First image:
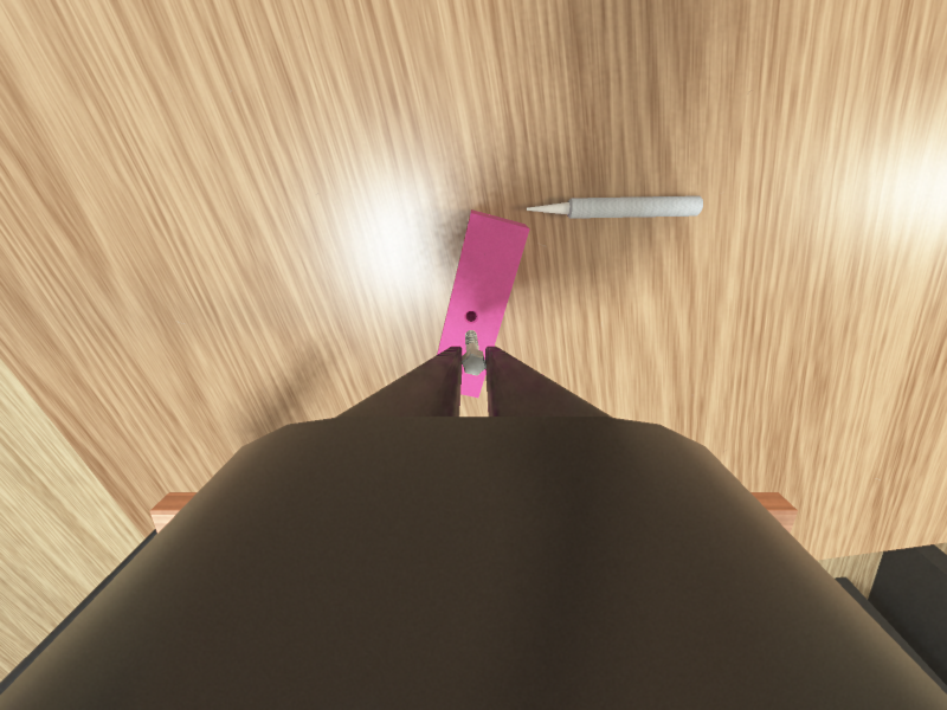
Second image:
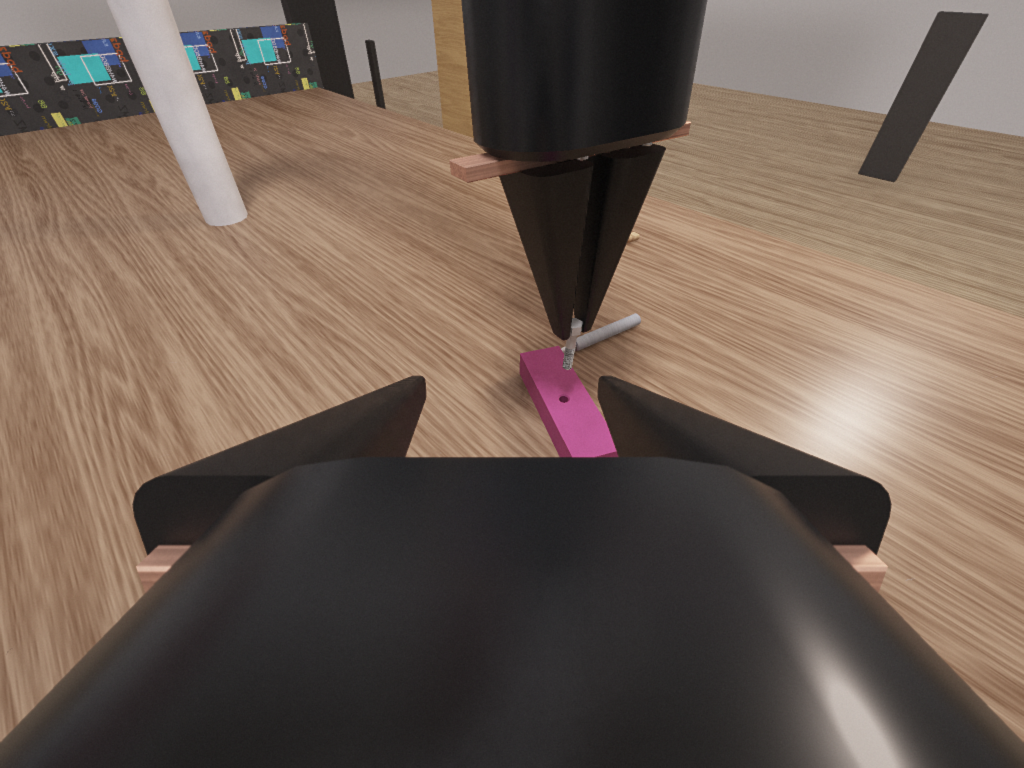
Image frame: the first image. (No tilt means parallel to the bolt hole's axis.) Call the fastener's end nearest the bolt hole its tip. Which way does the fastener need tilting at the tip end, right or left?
Right
